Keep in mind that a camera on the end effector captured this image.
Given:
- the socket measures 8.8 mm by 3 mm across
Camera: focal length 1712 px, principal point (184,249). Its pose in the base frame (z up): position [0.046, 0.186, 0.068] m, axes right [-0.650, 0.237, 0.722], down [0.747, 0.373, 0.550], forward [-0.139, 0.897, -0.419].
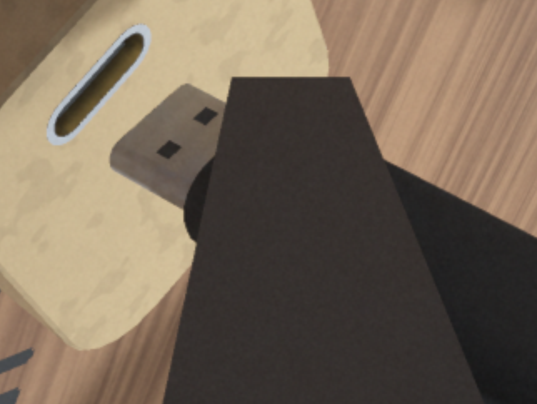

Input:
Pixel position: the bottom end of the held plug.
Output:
(149,125)
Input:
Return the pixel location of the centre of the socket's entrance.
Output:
(99,84)
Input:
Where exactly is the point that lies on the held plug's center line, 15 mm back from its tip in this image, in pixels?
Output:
(337,227)
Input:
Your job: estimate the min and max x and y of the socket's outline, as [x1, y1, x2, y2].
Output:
[53, 32, 143, 136]
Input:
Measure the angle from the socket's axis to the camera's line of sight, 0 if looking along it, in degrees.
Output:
60
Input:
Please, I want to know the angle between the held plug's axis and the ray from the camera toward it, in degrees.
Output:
60
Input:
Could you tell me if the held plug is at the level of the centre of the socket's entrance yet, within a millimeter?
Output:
No
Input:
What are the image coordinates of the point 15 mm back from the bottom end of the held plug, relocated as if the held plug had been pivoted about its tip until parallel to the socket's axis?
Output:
(325,253)
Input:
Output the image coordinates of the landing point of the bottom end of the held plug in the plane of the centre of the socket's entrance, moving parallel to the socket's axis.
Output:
(96,86)
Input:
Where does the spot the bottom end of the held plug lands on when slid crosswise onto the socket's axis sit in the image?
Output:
(151,122)
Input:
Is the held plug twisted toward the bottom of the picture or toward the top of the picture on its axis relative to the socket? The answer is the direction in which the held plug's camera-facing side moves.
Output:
Up
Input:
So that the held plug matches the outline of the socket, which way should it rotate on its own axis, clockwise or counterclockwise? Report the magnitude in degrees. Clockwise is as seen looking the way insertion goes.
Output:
20 deg counterclockwise
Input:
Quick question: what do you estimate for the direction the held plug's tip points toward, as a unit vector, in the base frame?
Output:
[0.10, 0.07, -0.99]
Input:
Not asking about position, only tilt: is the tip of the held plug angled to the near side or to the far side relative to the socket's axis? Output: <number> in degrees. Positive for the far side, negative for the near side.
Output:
3
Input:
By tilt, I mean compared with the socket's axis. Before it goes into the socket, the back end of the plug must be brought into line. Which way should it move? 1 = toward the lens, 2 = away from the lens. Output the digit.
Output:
2
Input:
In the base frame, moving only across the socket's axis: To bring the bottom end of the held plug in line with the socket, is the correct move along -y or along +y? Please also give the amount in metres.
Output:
0.0000 m
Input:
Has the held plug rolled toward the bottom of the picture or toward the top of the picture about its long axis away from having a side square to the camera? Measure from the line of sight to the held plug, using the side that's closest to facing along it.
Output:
Up
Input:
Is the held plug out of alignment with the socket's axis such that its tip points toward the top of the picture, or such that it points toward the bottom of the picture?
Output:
Down
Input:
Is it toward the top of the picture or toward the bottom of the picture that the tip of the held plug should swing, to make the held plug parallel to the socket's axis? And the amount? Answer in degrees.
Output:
7 deg up
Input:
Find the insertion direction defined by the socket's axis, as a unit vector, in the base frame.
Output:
[0.00, 0.00, -1.00]
